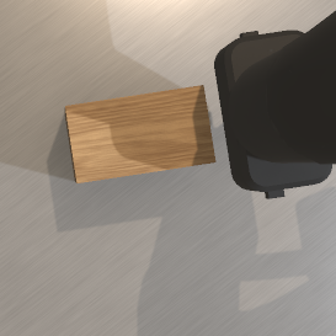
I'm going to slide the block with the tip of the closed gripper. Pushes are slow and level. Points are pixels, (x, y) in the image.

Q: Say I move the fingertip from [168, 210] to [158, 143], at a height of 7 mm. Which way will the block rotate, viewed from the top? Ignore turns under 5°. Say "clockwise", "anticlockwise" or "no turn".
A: anticlockwise
